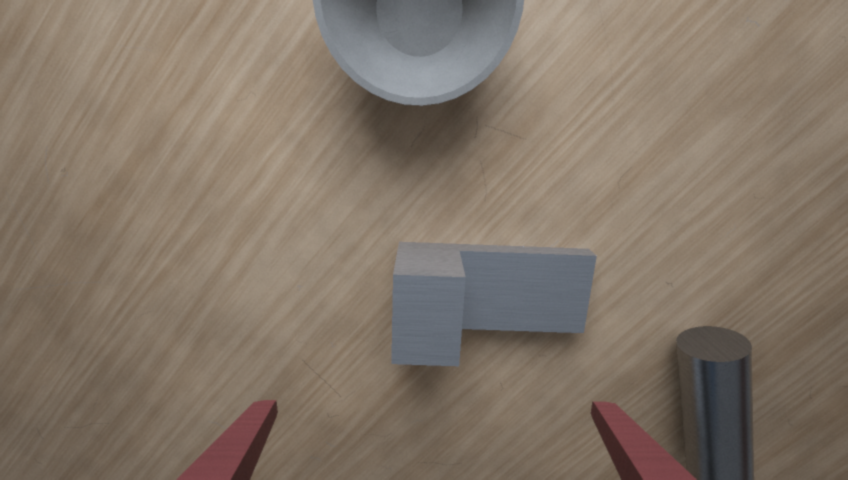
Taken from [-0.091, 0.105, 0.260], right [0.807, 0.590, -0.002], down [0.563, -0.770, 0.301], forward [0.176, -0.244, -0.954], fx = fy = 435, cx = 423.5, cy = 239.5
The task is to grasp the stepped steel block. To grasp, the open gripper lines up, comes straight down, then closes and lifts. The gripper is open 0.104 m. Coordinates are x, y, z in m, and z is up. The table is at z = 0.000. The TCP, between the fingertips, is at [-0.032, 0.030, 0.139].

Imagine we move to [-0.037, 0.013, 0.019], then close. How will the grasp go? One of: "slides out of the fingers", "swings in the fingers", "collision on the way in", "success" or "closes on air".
success

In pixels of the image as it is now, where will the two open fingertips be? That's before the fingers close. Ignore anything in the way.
[319, 288] and [493, 288]

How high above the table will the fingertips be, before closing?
0.019 m

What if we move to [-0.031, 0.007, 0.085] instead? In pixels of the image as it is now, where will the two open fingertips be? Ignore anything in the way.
[292, 362] and [517, 363]

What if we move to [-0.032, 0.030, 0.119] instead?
[294, 370] and [571, 371]

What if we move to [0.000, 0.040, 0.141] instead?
[375, 436] and [686, 437]

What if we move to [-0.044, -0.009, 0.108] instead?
[230, 405] and [479, 406]

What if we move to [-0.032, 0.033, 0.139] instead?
[281, 398] and [595, 400]

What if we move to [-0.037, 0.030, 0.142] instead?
[261, 405] and [584, 406]

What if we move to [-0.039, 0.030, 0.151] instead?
[245, 419] and [589, 421]

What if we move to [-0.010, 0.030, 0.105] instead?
[350, 377] and [600, 378]
